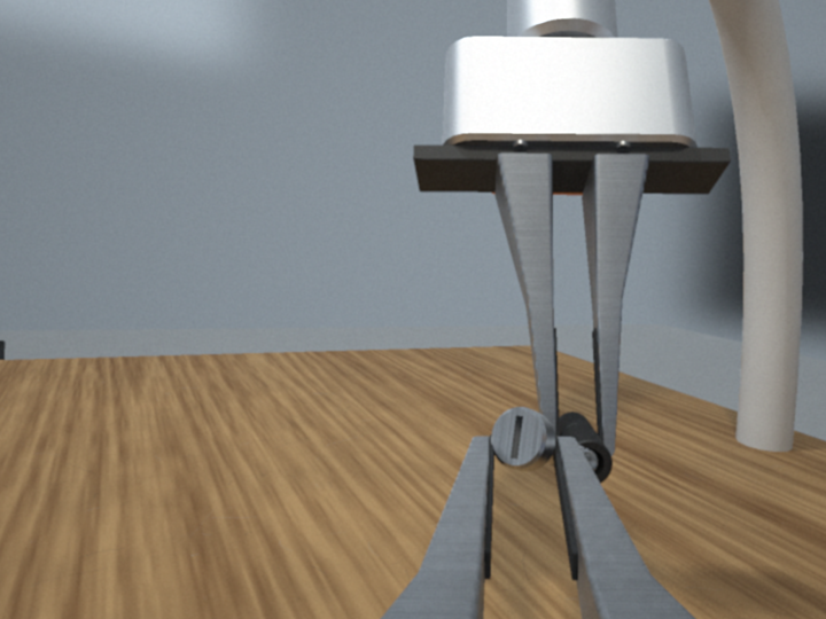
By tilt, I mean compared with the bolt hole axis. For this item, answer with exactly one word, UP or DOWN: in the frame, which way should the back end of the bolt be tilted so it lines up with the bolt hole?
DOWN
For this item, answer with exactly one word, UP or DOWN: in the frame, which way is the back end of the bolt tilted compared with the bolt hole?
UP
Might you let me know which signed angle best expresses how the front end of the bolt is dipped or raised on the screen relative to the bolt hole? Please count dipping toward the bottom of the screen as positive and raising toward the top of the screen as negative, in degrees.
+19°
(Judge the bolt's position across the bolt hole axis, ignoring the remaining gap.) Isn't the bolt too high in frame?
Yes
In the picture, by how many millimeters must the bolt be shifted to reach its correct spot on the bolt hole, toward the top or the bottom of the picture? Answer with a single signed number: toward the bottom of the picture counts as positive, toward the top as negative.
+5 mm
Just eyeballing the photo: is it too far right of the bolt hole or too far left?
It's too far left.
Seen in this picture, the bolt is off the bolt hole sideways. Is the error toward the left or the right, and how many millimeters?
Toward the left, 3 mm
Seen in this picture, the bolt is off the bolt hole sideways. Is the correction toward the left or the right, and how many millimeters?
Toward the right, 3 mm
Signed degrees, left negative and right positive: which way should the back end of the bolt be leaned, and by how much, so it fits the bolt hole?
+26°
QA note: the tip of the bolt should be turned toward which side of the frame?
Left
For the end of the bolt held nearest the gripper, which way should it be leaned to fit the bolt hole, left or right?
right
